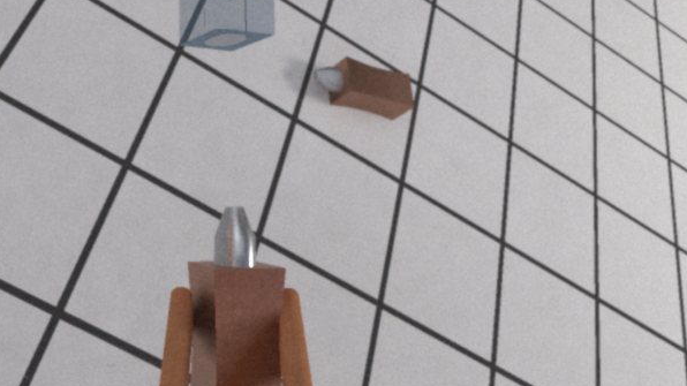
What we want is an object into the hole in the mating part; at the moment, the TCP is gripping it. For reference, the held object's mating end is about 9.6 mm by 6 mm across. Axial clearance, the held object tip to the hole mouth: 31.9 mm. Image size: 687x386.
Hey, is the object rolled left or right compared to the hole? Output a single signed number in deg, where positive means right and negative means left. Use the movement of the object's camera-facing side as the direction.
-10
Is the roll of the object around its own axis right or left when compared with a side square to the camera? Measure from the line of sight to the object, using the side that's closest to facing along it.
right
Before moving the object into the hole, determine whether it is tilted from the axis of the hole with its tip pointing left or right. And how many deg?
1° right
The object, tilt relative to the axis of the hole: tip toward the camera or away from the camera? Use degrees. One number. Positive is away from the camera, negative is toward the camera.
0
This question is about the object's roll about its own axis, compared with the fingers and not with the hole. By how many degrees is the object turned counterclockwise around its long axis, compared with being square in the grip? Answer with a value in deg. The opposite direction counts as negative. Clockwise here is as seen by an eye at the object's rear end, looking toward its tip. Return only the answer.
-21
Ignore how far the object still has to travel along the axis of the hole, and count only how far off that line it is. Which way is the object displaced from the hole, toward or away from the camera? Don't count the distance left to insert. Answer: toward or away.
toward
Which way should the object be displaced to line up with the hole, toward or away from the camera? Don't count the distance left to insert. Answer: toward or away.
away
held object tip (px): (234,206)
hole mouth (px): (225,40)
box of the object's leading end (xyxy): [225, 206, 243, 206]
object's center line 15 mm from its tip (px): (234,293)
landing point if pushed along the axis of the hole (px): (232,32)
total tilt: 1°
